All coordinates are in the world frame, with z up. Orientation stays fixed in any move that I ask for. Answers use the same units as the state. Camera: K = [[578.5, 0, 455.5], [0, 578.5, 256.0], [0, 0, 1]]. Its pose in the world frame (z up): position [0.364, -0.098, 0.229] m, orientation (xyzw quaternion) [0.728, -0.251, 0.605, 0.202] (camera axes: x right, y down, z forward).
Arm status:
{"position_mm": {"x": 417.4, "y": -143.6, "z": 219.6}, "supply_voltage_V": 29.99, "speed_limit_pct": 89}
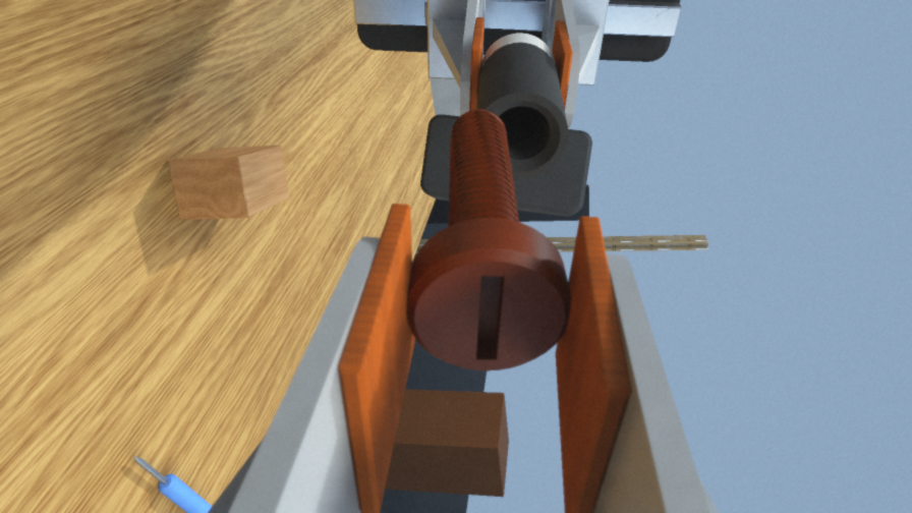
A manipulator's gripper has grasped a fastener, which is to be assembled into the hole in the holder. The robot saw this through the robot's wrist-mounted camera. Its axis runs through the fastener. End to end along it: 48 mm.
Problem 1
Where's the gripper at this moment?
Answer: {"x": 417.4, "y": -143.6, "z": 219.6}
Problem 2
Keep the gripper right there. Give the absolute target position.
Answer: {"x": 417.4, "y": -143.6, "z": 219.6}
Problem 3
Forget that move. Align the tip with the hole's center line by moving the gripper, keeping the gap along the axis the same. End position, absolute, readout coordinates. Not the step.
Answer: {"x": 418.0, "y": -149.2, "z": 227.0}
